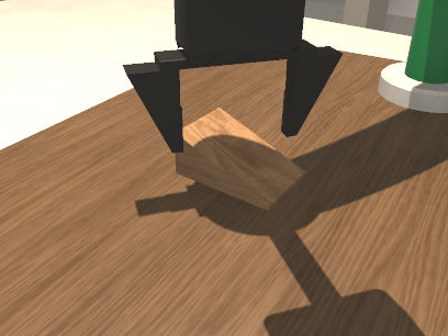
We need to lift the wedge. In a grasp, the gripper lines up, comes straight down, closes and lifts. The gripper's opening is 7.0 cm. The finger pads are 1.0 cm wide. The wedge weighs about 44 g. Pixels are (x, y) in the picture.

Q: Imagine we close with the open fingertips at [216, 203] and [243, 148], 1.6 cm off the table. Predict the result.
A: A finger hits the wedge on the way in.
